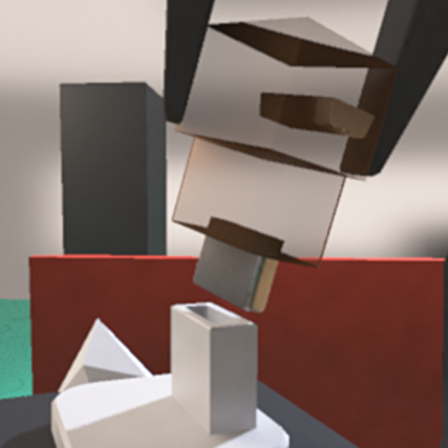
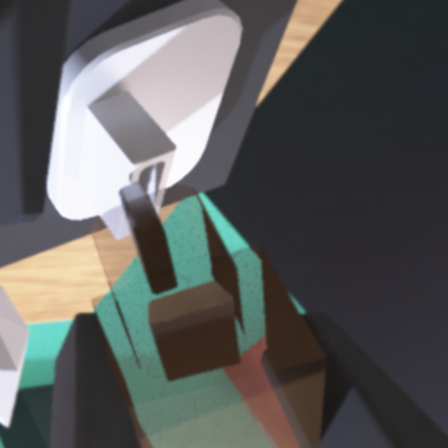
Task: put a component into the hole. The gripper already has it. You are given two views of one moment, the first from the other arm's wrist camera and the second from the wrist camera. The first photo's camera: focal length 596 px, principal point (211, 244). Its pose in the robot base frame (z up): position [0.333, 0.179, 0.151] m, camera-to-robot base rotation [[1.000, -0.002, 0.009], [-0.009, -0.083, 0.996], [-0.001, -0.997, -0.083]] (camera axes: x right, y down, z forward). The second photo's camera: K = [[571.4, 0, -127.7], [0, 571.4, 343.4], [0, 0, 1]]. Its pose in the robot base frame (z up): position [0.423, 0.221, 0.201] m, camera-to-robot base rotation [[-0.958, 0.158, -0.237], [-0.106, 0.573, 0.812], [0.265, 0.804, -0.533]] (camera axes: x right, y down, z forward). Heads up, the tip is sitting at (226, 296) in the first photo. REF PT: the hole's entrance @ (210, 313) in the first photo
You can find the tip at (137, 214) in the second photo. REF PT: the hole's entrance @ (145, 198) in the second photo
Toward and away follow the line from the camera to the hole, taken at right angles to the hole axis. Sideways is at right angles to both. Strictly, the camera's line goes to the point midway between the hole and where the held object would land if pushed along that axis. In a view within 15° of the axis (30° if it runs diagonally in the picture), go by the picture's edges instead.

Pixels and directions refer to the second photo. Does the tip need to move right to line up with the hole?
yes

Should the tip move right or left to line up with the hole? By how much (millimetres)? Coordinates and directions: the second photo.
3.0 mm right

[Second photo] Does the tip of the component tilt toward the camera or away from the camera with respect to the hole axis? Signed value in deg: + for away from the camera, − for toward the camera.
13

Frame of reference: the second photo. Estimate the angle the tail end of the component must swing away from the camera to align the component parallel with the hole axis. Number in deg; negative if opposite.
13

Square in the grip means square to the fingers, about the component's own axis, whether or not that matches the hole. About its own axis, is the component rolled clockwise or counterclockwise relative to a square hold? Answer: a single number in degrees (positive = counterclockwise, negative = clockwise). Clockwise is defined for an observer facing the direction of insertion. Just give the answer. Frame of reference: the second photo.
31

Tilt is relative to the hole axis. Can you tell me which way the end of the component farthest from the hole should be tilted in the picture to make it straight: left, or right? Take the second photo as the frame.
Right

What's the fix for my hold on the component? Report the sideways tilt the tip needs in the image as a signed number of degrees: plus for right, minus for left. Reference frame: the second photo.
-9°

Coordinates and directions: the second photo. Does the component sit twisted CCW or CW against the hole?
It sits twisted 16° CCW.

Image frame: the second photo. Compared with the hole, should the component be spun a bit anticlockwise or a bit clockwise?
clockwise
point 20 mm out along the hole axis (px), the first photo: (210, 211)
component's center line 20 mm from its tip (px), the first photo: (254, 199)
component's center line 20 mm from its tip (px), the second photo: (167, 286)
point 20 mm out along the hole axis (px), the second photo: (199, 267)
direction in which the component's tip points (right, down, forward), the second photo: [0.00, -0.80, 0.60]
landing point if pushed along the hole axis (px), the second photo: (130, 204)
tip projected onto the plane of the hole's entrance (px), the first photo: (226, 312)

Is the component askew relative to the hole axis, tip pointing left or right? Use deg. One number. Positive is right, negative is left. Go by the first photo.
-16
